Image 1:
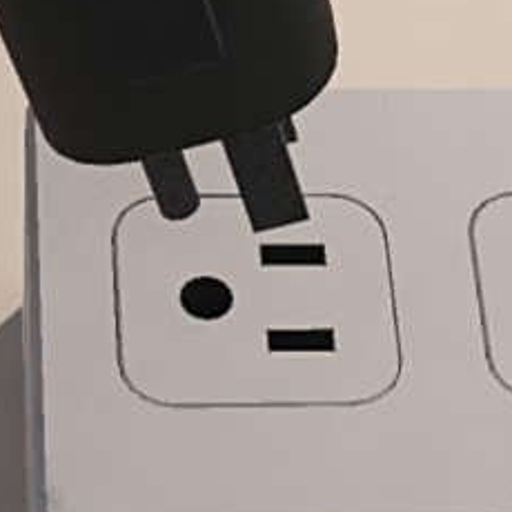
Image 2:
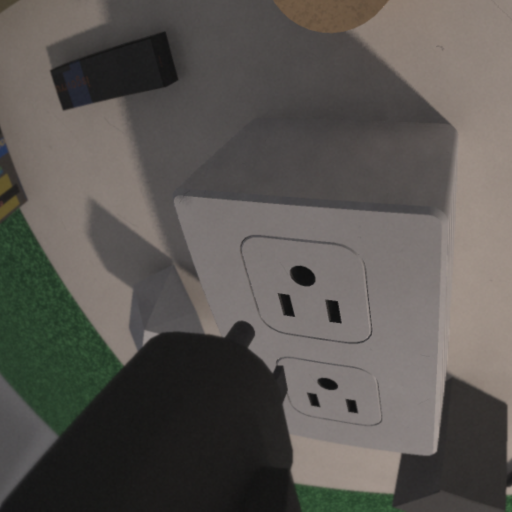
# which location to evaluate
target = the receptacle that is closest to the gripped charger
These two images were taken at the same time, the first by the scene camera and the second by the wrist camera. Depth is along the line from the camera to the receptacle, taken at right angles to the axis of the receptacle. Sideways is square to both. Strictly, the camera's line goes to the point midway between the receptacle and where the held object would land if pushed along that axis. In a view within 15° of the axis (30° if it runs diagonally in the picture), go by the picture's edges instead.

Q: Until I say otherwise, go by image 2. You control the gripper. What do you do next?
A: Tilt the gripped charger's tail end 20.2° farther from the camera, pivoting on its tip. Shift the gripped charger 6 mm right and 3 mm farther from the camera. Then slide it straight in.
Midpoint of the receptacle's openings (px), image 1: [254, 297]
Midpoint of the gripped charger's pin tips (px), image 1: [231, 195]
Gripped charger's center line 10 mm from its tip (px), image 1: [209, 132]
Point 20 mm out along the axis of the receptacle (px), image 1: [270, 195]
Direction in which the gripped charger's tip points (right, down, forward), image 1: [0.29, 0.61, 0.74]
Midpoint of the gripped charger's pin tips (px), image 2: [249, 354]
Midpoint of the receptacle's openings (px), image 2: [306, 294]
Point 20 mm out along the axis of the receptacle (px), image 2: [278, 355]
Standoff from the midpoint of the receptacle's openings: 25 mm
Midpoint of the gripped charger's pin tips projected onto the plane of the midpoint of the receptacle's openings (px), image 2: [289, 277]
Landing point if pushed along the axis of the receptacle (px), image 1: [215, 322]

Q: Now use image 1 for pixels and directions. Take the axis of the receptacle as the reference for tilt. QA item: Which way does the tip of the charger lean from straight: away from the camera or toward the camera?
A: The tip leans 5.3° toward the camera.

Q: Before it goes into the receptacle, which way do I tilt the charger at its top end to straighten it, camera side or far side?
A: Camera side
